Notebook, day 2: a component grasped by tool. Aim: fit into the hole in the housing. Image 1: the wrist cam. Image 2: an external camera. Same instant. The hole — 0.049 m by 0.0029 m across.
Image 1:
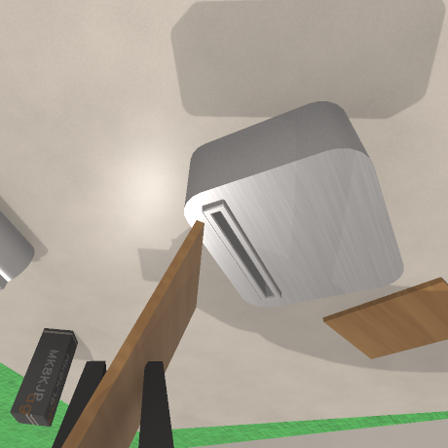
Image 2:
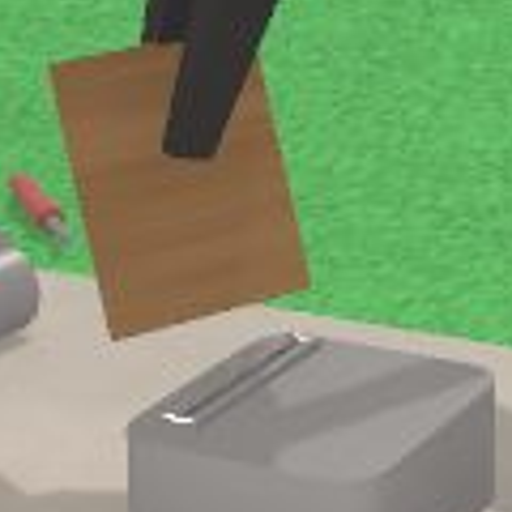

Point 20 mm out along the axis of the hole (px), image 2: (243, 285)
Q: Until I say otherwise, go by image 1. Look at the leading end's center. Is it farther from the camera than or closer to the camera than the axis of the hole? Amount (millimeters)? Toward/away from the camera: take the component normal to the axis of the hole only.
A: Closer, 3.6 mm
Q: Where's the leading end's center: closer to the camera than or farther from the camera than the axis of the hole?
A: Closer
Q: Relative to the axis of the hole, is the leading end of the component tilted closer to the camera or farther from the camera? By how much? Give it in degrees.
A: Closer, 1 degree
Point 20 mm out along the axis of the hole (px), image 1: (248, 311)
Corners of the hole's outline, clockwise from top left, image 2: (178, 413), (295, 335), (307, 337), (190, 415)
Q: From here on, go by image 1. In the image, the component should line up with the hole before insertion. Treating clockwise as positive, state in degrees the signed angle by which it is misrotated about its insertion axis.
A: +31°
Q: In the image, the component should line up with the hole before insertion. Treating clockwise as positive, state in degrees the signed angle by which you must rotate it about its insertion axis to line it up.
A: -31°
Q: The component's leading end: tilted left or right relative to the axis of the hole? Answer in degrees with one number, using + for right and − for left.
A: +20
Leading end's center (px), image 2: (214, 314)
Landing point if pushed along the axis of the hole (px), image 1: (197, 250)
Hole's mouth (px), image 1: (245, 259)
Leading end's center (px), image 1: (196, 268)
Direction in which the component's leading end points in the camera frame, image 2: [0.23, 0.97, 0.00]
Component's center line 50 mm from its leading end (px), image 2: (161, 90)
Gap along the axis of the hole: 7.8 mm
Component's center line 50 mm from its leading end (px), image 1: (112, 429)
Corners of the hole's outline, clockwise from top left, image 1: (211, 214), (219, 212), (273, 296), (266, 297)
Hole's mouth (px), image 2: (245, 374)
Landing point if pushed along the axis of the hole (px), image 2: (214, 347)
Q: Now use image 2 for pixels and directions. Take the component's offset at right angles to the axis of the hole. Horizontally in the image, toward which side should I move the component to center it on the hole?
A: The right.
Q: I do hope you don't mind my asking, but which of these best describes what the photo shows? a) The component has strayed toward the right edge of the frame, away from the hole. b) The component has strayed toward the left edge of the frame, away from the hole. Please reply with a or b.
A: b
